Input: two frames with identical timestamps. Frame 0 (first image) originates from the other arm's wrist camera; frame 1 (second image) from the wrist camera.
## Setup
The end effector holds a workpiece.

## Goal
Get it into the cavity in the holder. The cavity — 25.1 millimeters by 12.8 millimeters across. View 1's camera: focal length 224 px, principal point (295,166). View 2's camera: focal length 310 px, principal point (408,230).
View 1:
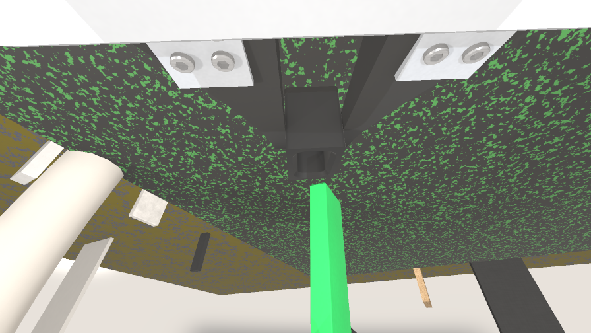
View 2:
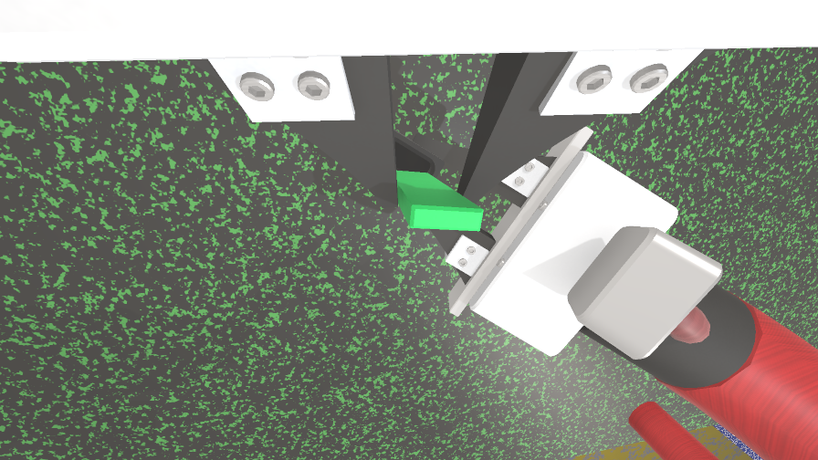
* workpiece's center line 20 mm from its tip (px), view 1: (328,249)
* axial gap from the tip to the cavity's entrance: 12.8 mm

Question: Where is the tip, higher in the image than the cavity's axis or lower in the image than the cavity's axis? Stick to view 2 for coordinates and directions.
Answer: lower

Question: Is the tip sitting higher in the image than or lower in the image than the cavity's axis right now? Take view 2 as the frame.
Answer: lower
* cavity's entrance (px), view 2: (405,163)

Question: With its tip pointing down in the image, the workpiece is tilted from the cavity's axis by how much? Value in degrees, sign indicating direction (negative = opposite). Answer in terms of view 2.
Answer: -2

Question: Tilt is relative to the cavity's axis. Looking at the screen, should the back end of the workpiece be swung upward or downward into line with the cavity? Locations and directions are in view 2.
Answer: upward
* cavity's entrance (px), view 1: (312,166)

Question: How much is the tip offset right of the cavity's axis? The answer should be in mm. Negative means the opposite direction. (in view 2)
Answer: 1.9

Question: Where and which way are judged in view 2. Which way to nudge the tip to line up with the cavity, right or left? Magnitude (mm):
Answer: 1.9 mm left
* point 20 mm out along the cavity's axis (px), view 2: (402,166)
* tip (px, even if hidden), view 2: (407,177)

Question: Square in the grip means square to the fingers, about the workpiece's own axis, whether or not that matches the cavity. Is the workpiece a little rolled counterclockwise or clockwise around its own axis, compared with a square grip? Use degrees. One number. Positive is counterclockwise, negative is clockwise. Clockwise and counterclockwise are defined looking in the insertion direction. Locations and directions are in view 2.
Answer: -7
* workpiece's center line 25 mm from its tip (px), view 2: (417,187)
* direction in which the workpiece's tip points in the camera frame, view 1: [0.03, -0.84, 0.54]
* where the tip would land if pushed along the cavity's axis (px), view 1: (323,161)
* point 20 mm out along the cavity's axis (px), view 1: (316,215)
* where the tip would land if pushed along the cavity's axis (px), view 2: (409,174)
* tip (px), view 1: (326,193)

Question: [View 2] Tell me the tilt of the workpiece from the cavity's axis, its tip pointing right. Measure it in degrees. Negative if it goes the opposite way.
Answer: -11

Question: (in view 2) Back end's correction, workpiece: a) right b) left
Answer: b
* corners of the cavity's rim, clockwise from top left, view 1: (297,153), (332,152), (324,175), (297,176)

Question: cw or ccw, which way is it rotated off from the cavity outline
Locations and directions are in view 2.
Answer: ccw

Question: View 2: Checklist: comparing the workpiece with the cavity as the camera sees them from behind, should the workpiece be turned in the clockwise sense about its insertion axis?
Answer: Yes
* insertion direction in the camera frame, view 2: [0.05, -0.27, 0.96]

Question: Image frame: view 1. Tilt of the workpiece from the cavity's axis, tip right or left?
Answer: right

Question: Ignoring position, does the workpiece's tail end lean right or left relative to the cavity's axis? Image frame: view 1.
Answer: left

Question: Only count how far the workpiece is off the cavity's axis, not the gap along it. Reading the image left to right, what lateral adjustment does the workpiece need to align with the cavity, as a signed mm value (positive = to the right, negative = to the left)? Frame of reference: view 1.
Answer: -4.2 mm

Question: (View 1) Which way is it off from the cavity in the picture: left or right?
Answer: Right
